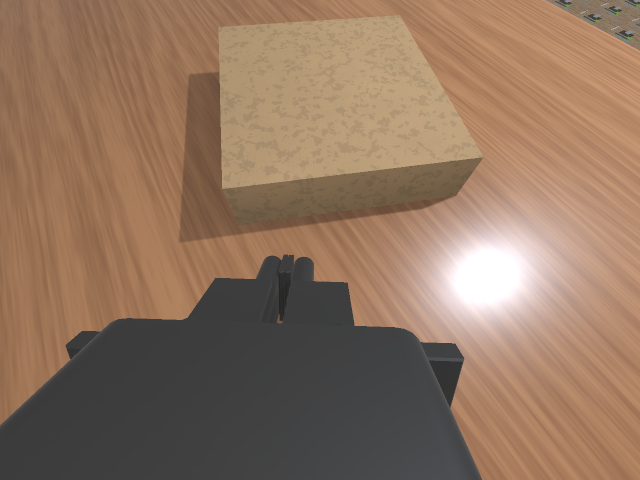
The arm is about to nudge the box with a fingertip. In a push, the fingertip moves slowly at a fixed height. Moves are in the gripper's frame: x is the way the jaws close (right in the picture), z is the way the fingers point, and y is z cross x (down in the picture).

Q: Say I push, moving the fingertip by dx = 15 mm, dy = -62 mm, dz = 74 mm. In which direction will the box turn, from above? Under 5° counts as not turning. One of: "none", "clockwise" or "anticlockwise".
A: none

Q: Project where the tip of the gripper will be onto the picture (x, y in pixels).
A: (328, 116)

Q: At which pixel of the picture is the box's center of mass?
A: (329, 106)

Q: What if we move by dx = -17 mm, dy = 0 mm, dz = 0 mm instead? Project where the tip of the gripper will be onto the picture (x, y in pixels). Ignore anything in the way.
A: (246, 276)
